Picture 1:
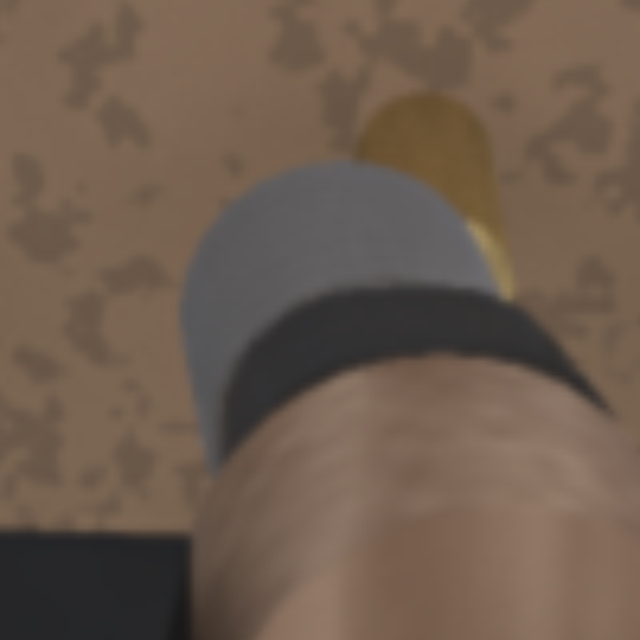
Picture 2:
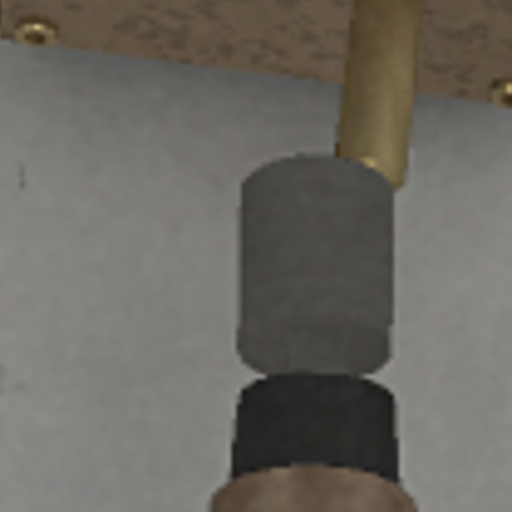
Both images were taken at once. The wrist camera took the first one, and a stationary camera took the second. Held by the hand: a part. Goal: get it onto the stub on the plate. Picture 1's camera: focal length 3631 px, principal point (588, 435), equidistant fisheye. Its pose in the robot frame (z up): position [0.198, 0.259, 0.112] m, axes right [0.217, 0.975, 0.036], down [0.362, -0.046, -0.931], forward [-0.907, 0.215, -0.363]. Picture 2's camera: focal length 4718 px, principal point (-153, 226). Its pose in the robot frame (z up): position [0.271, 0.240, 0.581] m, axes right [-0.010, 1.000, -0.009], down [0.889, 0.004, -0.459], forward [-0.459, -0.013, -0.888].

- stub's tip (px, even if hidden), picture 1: (439, 296)
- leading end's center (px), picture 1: (336, 310)
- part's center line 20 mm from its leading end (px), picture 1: (373, 421)
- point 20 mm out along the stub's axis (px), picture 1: (452, 409)
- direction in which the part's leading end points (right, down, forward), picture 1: [-0.17, -0.35, 0.92]
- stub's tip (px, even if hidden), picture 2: (367, 187)
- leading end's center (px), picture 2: (316, 190)
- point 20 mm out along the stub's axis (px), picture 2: (351, 324)
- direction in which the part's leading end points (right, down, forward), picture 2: [0.06, -0.88, 0.47]
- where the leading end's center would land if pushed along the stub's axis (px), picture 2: (317, 183)
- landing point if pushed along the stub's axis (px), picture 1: (336, 305)

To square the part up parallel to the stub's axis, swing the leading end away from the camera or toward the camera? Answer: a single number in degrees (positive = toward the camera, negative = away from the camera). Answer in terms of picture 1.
+0.2

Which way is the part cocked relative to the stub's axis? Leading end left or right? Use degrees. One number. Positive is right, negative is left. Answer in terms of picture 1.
-5.6

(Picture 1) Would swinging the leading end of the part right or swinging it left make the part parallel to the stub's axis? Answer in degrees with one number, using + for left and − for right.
-5.6

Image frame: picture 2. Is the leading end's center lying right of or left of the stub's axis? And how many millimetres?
6.6 mm left

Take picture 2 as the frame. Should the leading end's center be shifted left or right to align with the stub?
right

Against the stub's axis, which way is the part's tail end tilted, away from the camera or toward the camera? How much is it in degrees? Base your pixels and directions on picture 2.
0.6 degrees toward
